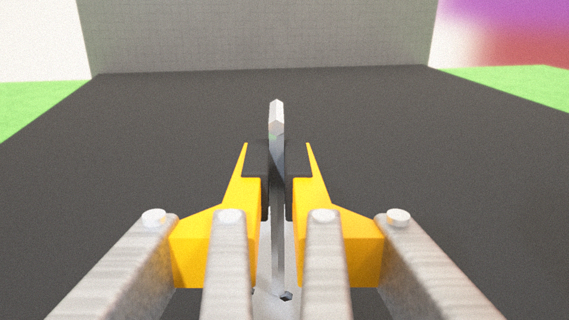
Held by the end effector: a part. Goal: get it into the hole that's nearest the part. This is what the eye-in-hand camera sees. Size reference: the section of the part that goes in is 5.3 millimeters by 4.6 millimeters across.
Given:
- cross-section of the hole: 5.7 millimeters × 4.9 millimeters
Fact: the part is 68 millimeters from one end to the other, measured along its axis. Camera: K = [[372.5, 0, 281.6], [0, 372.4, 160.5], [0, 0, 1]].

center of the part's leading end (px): [278, 291]
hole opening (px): [285, 296]
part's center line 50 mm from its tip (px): [276, 170]
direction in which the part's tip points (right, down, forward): [0.01, 0.92, 0.39]
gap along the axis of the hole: 1 mm
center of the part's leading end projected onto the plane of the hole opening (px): [278, 294]
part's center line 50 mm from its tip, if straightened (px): [278, 171]
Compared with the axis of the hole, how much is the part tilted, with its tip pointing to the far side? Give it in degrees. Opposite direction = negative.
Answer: -1
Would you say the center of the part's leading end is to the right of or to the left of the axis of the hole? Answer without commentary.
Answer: left
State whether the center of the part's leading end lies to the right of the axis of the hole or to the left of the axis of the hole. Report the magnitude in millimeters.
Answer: left, 3 mm
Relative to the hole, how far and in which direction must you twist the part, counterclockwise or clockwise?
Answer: Twist it 10° clockwise.
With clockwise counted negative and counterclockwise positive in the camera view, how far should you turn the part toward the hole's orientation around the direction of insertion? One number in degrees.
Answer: -10°
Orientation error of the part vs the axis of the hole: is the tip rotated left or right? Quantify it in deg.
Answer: 0°
